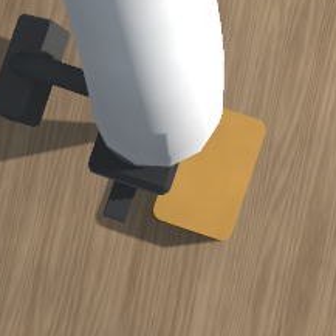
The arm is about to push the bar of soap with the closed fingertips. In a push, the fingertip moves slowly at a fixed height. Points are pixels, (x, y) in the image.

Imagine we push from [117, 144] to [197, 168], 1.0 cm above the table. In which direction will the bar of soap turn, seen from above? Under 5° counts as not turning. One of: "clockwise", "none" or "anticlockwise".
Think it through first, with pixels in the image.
In the image, it goes mostly right.
The center of mass is at [207, 171].
The push's line passes through the center of mass.
Pushing right, through the center of mass, slides it with almost no turn.
Answer: none
